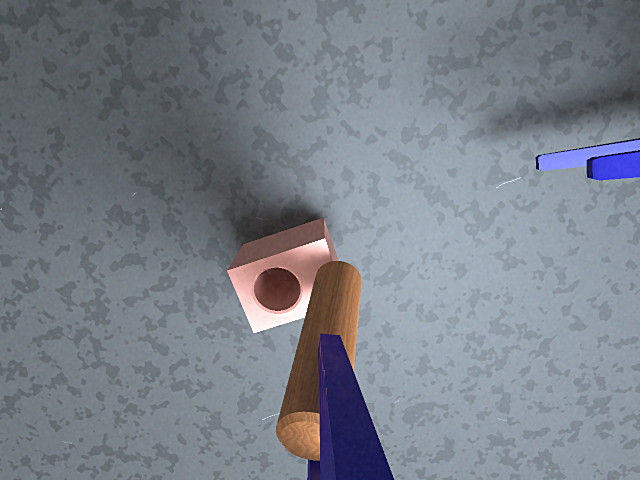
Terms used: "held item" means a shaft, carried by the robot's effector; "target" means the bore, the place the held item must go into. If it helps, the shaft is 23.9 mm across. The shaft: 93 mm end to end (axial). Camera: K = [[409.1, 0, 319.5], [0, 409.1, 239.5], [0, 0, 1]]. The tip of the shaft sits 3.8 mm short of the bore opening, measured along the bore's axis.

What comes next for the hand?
Tilt the shaft's tail end 7 degrees to the right and 14 degrees toward the viewer, pivoting on its tip. Shift the shaft 32.0 mm to the left and 10.8 mm away from the viewer. Then guide it straight in.
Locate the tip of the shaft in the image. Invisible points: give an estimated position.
[338, 278]
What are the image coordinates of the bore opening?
[277, 290]
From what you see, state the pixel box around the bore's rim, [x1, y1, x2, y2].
[253, 268, 300, 311]
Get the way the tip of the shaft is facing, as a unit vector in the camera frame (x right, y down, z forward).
[0.14, -0.49, 0.86]
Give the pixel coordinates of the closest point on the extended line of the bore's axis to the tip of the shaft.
[276, 293]
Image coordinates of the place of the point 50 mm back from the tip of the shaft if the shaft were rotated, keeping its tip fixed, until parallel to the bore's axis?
[344, 323]
